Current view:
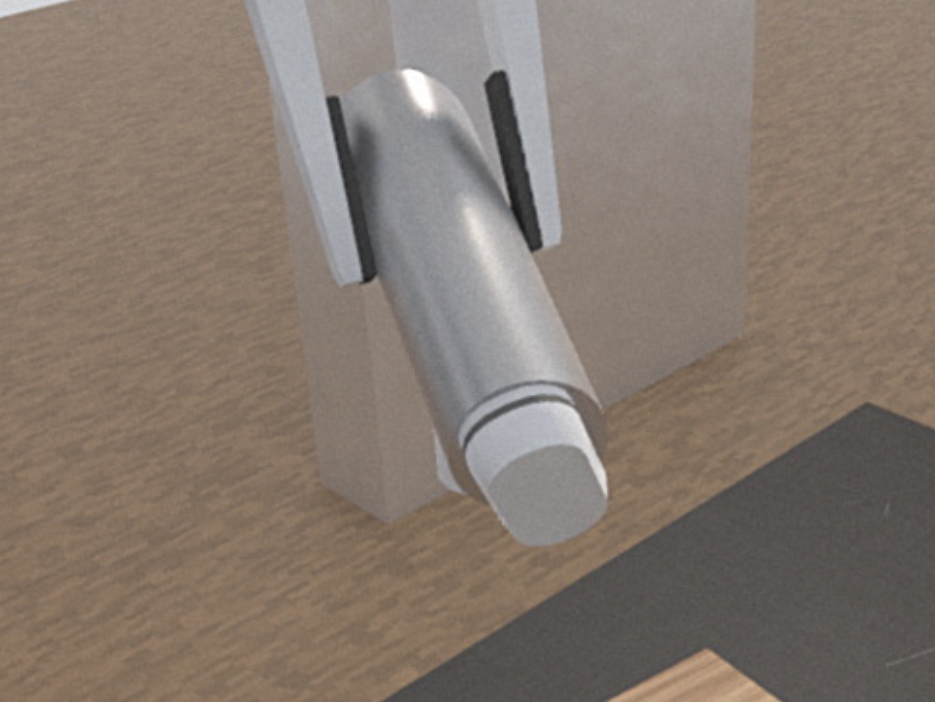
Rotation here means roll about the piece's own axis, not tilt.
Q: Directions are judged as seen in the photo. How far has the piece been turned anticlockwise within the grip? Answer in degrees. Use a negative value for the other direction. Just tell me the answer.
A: +21

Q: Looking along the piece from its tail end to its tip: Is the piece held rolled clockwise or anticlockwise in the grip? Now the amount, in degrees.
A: Clockwise, 21 deg
